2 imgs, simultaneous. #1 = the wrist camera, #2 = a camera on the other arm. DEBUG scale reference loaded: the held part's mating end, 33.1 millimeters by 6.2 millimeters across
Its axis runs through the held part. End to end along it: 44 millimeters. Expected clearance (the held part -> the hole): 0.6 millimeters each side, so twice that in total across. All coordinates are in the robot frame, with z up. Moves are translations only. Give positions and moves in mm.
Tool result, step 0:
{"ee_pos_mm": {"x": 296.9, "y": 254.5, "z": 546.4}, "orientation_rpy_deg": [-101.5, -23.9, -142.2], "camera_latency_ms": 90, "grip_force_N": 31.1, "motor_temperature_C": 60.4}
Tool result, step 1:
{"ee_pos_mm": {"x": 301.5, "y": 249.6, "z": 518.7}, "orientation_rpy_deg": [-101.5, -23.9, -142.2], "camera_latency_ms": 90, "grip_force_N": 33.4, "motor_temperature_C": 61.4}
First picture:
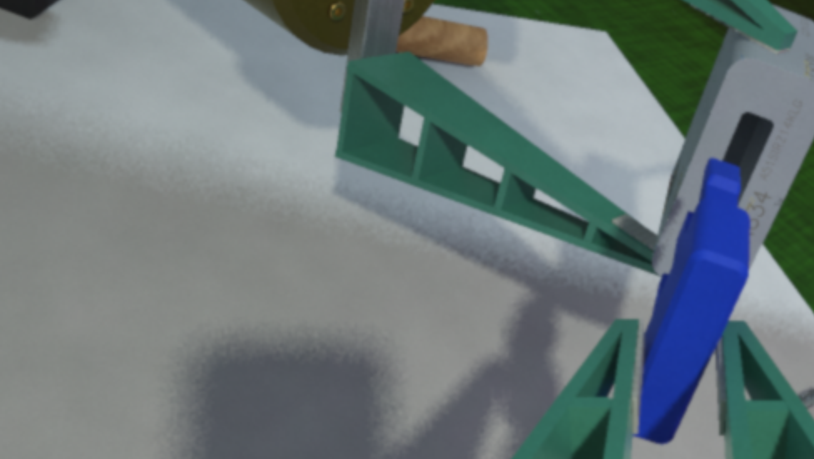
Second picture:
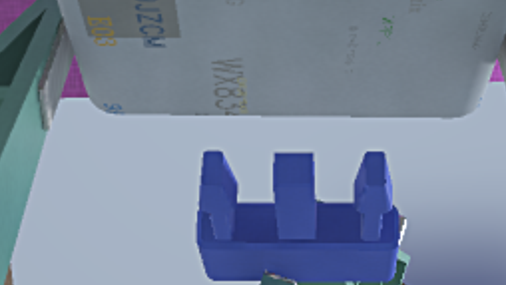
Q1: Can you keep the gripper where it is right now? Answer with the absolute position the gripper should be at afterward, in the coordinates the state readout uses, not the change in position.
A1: {"x": 301.5, "y": 249.6, "z": 518.7}

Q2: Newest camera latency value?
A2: 90 ms
